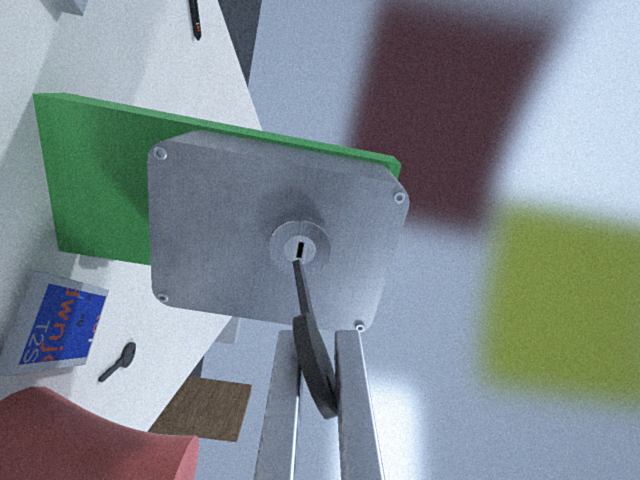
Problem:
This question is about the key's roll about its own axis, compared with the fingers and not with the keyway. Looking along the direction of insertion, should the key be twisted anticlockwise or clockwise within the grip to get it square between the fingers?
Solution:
clockwise
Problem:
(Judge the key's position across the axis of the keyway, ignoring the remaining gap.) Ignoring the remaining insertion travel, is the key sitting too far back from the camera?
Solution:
No.
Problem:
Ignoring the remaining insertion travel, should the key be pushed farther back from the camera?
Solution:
Yes.
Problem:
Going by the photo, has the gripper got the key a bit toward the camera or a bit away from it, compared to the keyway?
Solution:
A bit toward the camera, 8.8 mm.
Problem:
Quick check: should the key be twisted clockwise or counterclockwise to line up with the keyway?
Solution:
clockwise
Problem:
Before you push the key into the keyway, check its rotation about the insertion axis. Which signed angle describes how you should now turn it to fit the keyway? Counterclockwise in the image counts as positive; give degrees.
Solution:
-30°
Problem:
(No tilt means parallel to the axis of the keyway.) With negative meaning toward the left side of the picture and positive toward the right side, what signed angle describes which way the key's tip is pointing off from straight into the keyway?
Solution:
-9°
